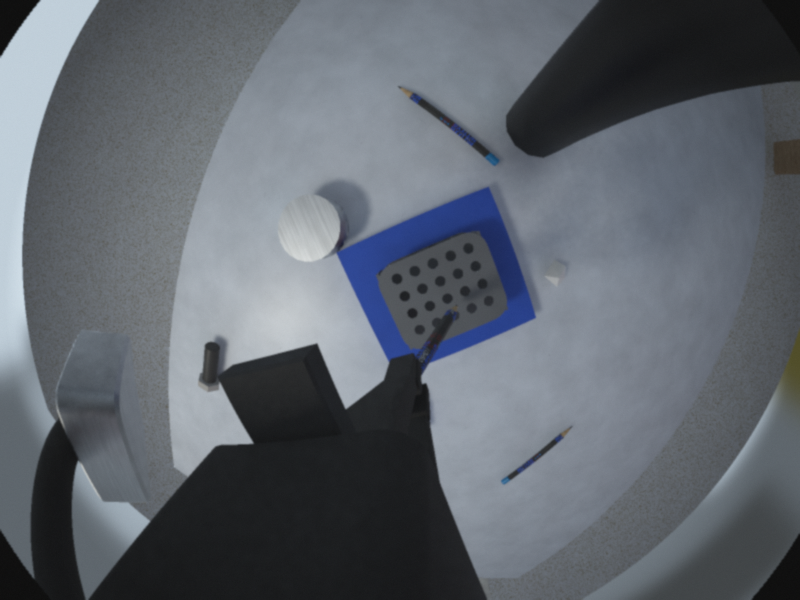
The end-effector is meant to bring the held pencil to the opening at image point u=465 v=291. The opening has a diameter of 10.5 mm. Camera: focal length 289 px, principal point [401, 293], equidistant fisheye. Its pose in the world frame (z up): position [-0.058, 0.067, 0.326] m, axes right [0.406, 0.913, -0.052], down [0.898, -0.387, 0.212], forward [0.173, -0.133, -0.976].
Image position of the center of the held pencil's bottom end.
[456, 305]
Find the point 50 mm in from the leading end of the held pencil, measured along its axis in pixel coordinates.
[443, 327]
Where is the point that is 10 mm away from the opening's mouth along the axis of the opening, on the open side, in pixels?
[466, 293]
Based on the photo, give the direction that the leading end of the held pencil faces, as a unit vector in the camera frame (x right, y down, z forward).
[0.39, -0.32, 0.86]
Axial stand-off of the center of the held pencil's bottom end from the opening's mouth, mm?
Can't tell exactly from this far: roughly 0 to 25 mm. A closer look would help.
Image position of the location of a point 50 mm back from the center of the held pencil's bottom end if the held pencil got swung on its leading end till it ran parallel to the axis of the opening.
[465, 321]
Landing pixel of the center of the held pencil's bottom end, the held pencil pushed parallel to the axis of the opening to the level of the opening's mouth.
[455, 303]
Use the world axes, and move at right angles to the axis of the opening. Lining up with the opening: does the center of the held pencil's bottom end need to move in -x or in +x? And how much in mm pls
-x, 7.4 mm
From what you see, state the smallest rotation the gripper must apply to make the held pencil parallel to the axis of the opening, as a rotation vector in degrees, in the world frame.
[-21, 1, 0]
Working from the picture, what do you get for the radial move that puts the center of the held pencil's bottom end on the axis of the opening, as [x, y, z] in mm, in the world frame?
[-7.4, 12.8, 0.0]
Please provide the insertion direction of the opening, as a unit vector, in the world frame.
[0.00, 0.00, -1.00]
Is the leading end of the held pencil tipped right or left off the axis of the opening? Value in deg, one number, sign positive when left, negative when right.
-20
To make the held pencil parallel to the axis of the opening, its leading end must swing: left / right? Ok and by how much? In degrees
left, 20°
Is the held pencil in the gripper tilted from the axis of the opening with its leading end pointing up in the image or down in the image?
up
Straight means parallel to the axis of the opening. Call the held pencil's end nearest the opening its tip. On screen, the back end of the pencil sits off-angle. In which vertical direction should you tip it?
Up
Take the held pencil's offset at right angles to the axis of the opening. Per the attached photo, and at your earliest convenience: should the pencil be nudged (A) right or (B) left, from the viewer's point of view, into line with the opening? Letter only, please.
A
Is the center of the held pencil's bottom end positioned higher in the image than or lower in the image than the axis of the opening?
lower
